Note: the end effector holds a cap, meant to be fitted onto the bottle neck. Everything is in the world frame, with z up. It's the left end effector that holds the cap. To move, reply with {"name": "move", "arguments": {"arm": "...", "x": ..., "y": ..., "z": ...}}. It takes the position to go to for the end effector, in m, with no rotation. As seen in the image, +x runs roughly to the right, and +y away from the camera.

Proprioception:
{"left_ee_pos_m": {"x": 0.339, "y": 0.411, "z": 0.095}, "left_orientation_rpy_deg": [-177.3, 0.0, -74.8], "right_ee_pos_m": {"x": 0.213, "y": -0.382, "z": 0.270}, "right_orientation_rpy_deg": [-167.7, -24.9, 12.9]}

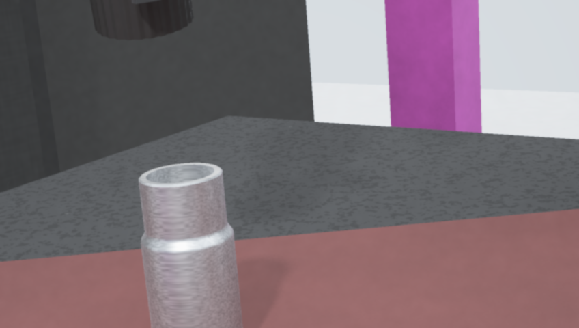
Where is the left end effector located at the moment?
{"x": 0.339, "y": 0.411, "z": 0.095}
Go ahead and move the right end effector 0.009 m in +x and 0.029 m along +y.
{"name": "move", "arguments": {"arm": "right", "x": 0.222, "y": -0.353, "z": 0.270}}
